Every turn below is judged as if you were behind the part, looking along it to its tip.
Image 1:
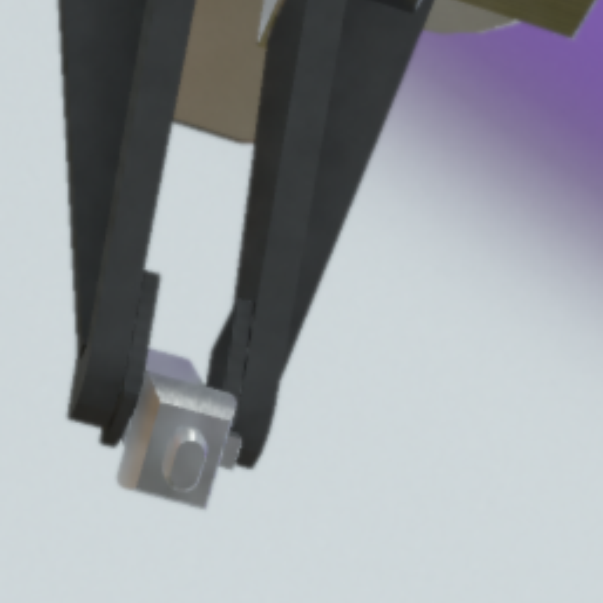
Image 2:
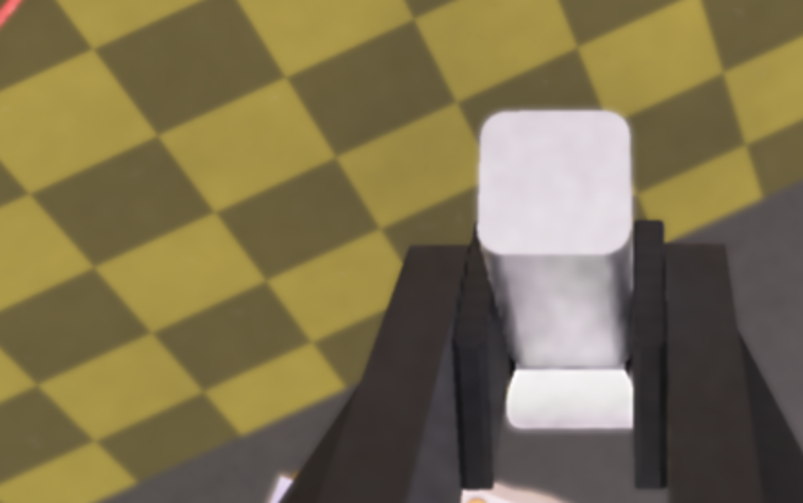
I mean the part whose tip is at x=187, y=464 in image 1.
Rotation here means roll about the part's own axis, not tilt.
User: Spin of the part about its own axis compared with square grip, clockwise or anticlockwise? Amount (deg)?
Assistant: 0°
